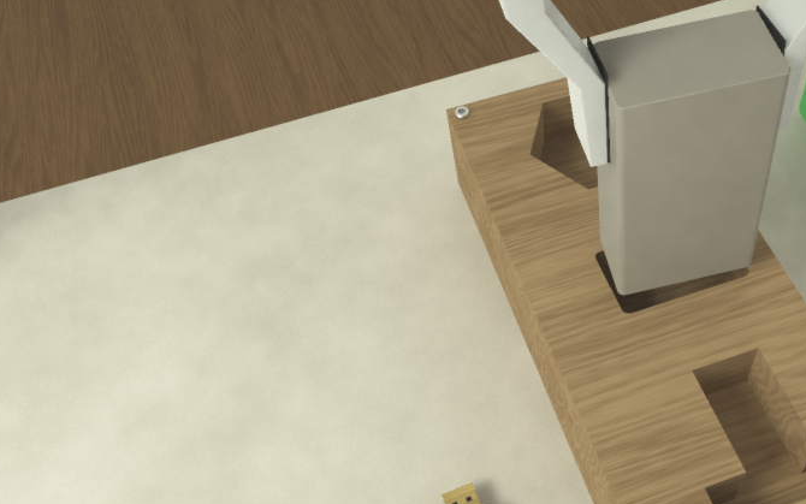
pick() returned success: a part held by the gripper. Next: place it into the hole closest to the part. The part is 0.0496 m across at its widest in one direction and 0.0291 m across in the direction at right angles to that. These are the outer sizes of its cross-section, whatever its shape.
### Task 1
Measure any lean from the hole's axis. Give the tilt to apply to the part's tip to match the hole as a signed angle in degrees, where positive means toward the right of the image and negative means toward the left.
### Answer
-3°
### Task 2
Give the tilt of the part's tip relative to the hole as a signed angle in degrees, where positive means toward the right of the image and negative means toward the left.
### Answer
+3°
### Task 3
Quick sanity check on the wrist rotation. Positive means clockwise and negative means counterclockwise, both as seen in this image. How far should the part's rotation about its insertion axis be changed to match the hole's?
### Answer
-8°
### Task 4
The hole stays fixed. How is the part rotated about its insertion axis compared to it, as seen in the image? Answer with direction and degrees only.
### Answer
clockwise 8 degrees
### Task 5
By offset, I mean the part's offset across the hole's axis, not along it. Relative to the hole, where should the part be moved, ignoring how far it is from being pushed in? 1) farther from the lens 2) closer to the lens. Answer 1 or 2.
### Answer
2
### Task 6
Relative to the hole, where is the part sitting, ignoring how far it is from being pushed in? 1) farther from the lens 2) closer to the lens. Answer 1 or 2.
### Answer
1
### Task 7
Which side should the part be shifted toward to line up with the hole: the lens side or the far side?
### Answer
the lens side
